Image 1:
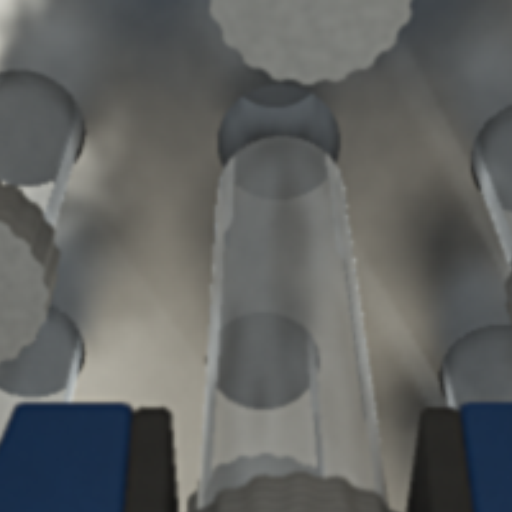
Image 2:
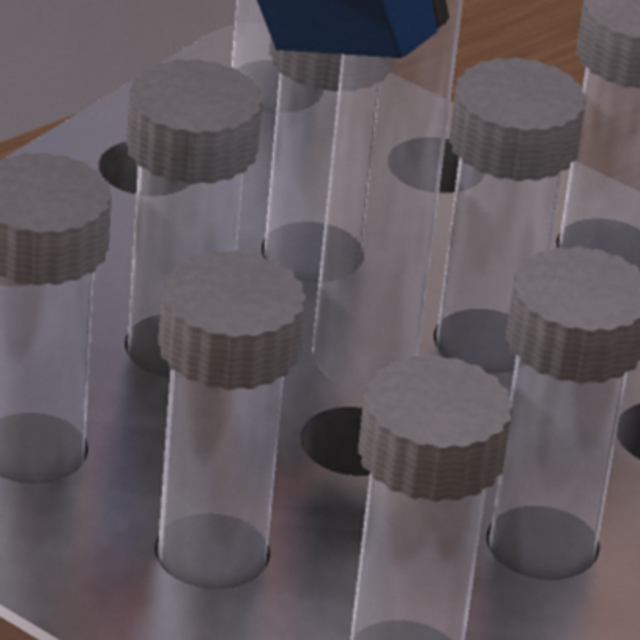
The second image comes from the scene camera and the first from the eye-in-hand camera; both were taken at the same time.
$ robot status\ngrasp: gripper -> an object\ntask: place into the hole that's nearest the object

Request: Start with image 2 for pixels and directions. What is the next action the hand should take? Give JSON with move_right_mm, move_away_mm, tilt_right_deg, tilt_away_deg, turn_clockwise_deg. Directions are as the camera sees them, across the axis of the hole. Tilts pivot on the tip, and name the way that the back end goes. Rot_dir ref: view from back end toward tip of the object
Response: {"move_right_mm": 0.0, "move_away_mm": 0.0, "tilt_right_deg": 0, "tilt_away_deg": 0, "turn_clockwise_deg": 0}
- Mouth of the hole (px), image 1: (278, 143)
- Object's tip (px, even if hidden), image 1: (280, 189)
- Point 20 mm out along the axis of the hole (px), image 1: (283, 262)
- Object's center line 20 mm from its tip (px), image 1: (286, 329)
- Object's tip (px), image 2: (364, 361)
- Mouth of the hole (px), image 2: (355, 441)
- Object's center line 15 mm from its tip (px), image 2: (380, 214)
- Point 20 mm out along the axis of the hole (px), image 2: (377, 250)
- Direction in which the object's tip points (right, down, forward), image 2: [-0.08, 0.78, 0.62]
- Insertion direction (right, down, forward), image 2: [-0.08, 0.78, 0.62]
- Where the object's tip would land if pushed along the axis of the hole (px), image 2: (355, 440)
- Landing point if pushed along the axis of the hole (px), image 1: (278, 144)
